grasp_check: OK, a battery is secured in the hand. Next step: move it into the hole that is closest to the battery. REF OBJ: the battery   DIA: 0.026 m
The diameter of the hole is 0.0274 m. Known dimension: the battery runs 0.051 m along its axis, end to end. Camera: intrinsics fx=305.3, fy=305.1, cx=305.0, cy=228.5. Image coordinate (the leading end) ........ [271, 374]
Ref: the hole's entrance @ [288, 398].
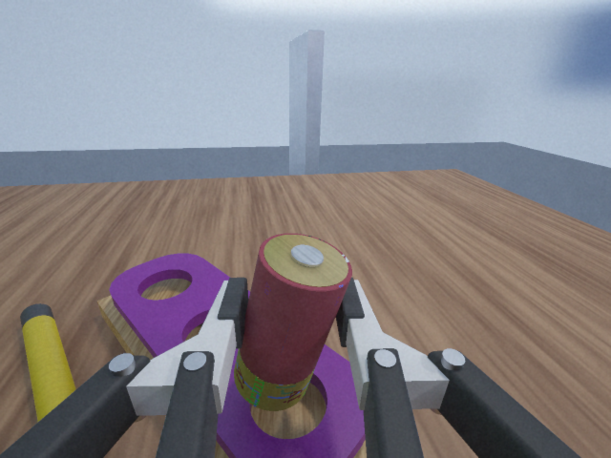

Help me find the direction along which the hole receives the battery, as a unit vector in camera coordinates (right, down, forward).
[-0.02, 0.90, 0.44]
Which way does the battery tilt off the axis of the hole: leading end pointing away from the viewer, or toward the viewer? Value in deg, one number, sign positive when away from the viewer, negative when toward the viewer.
3
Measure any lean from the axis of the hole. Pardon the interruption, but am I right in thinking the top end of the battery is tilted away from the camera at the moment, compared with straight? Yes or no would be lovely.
No
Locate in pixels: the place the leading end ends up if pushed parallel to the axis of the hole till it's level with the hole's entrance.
[272, 391]
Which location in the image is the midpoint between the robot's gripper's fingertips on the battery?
[291, 292]
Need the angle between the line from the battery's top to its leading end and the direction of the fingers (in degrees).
87°
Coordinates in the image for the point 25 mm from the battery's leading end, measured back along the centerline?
[287, 323]
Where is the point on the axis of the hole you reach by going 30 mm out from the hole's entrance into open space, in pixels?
[288, 335]
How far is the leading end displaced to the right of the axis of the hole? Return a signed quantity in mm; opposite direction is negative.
-5.8
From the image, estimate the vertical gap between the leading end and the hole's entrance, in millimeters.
9.2 mm
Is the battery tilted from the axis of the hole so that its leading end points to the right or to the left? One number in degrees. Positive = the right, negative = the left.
-12
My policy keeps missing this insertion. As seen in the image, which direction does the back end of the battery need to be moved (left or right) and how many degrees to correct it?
Left, 12 degrees
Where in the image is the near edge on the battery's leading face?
[271, 411]
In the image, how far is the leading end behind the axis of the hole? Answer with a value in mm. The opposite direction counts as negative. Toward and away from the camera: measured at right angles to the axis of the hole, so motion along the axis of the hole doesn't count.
3.0
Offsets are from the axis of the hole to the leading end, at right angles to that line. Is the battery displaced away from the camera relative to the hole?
Yes
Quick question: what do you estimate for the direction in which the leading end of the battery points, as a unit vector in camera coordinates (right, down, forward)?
[-0.24, 0.85, 0.46]
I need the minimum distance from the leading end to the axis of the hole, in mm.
6.5 mm
